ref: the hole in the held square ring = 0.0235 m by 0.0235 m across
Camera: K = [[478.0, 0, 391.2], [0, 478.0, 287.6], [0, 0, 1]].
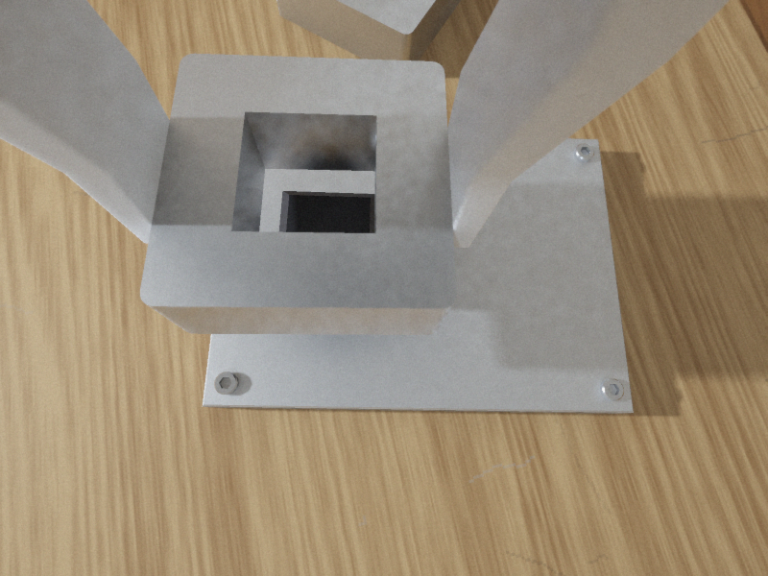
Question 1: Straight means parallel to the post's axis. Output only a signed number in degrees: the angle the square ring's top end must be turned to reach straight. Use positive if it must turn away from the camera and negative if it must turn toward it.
-2

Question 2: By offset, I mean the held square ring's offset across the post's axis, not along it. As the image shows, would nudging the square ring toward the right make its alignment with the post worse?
No

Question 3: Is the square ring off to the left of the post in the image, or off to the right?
It's off to the left.

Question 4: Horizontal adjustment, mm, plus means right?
1.4 mm
